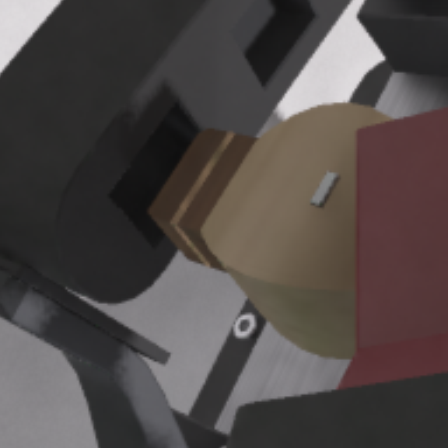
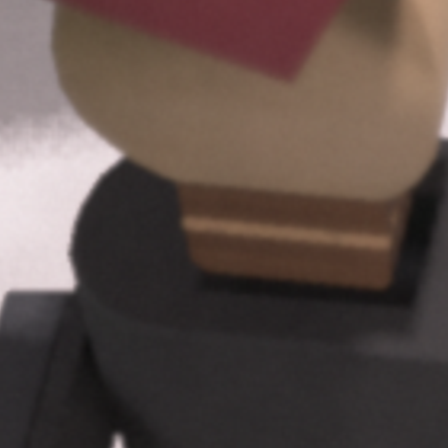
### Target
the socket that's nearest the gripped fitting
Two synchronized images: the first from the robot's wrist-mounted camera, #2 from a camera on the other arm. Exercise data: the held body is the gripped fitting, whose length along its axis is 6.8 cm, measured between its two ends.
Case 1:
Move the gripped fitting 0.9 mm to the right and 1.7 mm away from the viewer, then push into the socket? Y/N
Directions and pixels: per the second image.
No. Swing the gripped fitting's back end 2° away from the viewer, pivoting on its tip. Then make that move, and push it straight in.
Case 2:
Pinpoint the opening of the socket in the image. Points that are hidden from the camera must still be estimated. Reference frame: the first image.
[166, 174]
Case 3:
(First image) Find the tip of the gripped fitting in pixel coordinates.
[189, 191]
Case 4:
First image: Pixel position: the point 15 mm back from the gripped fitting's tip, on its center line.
[304, 223]
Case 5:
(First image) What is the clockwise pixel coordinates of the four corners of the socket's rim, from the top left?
[178, 101], [216, 156], [155, 246], [110, 195]
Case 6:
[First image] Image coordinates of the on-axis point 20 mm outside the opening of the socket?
[316, 218]
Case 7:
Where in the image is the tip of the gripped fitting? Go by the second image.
[307, 232]
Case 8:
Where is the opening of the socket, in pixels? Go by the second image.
[323, 239]
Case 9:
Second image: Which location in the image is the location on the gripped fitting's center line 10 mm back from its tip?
[293, 108]
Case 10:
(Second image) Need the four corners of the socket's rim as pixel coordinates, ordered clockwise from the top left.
[239, 176], [440, 193], [412, 305], [201, 287]
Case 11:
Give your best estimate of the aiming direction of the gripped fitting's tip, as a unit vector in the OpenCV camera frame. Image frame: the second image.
[-0.02, 0.64, 0.77]
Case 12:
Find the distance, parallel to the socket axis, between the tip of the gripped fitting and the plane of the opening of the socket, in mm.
2.4 mm
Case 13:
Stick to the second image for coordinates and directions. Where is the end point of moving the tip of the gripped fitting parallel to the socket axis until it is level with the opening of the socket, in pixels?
[312, 261]
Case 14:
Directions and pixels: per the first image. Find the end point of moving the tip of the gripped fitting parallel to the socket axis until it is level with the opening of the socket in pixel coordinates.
[173, 187]
